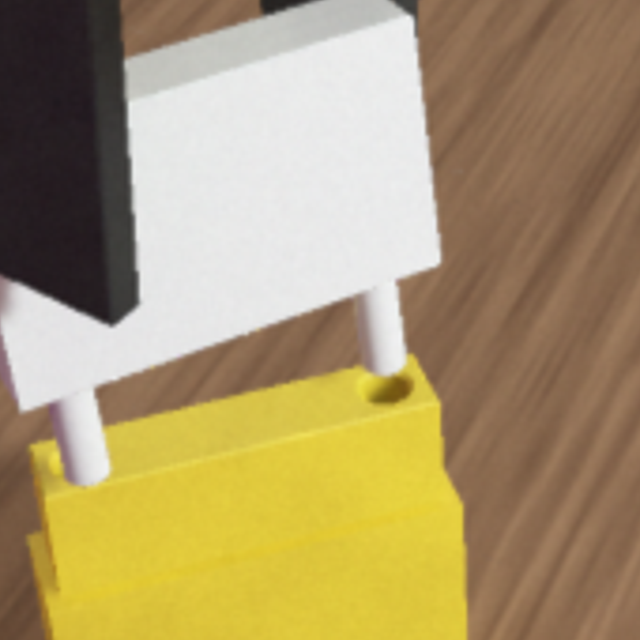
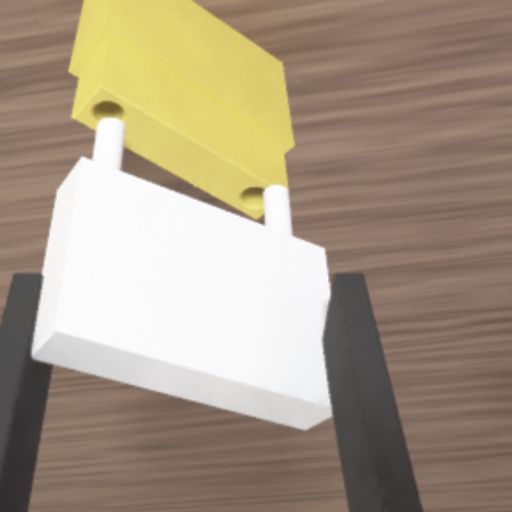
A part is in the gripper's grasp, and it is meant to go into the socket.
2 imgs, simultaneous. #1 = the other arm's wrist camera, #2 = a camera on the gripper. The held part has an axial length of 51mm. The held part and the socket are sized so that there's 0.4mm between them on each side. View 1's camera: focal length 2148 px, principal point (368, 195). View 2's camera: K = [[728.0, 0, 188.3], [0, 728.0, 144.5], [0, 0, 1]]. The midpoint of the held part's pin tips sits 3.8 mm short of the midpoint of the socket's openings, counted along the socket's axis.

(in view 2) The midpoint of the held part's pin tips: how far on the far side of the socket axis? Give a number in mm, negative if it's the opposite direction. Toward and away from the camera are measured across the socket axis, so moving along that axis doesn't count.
-3.2
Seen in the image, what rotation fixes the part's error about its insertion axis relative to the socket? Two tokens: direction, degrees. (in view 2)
clockwise 8
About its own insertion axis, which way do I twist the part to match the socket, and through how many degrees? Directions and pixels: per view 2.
Clockwise, through 8 degrees.
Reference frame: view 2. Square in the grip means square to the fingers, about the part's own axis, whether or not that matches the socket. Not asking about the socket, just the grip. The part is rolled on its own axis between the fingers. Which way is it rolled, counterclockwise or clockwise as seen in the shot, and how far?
Clockwise, 30°
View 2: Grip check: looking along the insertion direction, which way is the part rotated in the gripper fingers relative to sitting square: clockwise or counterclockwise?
Clockwise
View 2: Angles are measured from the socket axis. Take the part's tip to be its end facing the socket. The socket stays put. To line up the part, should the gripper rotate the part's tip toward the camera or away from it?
Rotate the tip 5° away from the camera.
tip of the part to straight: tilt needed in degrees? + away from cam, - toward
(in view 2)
+5°
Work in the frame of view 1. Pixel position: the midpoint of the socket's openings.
(234, 422)
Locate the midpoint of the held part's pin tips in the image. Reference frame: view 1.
(239, 419)
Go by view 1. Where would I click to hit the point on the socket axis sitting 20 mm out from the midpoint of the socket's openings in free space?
(221, 299)
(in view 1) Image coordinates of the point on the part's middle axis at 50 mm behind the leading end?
(178, 73)
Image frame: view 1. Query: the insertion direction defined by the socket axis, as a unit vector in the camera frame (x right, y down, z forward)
[0.05, 0.83, 0.55]
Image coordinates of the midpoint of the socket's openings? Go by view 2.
(185, 158)
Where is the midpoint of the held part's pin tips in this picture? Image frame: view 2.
(197, 160)
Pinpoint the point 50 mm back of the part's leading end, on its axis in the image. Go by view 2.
(194, 379)
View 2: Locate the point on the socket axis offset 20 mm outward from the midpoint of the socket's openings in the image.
(184, 226)
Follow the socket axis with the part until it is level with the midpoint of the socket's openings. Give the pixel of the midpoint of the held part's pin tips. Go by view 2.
(197, 148)
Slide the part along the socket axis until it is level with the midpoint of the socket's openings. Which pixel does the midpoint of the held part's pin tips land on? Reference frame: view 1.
(242, 442)
